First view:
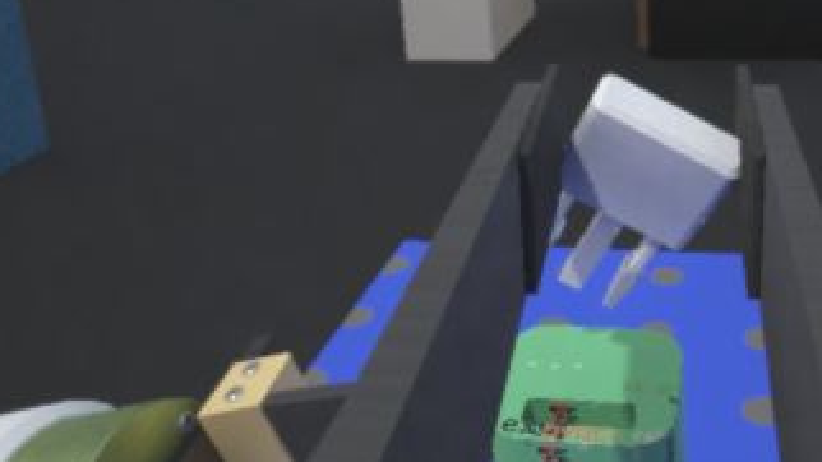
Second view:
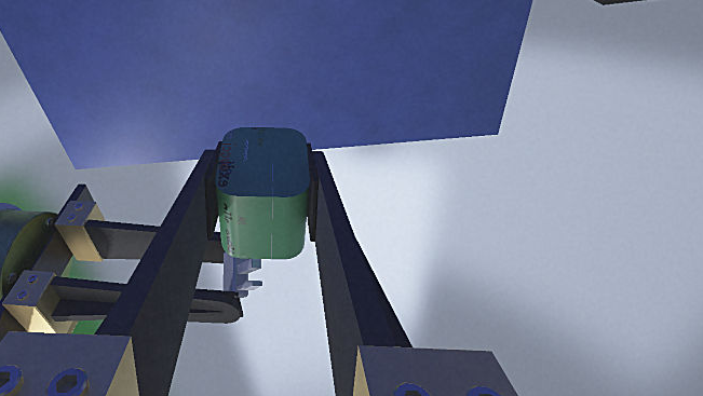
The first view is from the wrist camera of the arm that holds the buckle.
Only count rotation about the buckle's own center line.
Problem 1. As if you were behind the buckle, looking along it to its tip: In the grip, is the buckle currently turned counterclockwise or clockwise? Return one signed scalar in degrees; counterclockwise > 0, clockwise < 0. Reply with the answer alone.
-17

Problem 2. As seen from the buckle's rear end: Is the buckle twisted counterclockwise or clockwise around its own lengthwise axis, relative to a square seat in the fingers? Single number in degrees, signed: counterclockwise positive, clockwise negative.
-17

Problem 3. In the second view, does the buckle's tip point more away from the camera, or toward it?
toward
